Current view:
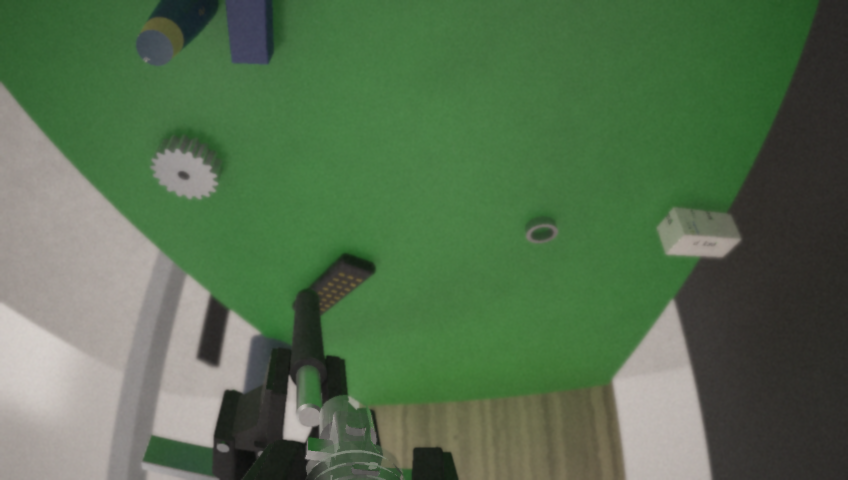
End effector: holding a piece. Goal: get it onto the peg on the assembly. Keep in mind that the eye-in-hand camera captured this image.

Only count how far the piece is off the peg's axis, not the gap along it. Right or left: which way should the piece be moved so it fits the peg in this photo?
left

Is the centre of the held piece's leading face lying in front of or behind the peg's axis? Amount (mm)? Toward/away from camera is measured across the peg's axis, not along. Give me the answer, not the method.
5 mm in front

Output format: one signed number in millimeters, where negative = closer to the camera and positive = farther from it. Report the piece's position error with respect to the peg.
-5

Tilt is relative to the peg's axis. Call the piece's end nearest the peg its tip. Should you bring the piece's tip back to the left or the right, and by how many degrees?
The left, 2°

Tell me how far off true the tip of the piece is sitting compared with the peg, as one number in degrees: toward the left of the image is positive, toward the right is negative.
-2°

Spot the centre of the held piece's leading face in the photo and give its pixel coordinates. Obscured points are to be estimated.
[345, 416]

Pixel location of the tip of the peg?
[309, 417]

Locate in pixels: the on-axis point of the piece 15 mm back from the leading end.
[349, 449]

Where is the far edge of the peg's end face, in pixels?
[311, 426]

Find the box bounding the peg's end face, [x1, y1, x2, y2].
[298, 407, 321, 426]

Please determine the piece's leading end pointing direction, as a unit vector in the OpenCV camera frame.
[-0.22, -0.14, 0.96]

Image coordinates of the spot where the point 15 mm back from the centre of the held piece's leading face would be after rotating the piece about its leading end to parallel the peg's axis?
[351, 449]

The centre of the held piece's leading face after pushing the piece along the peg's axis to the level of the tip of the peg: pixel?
[342, 400]

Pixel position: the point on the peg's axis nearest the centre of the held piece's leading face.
[310, 434]
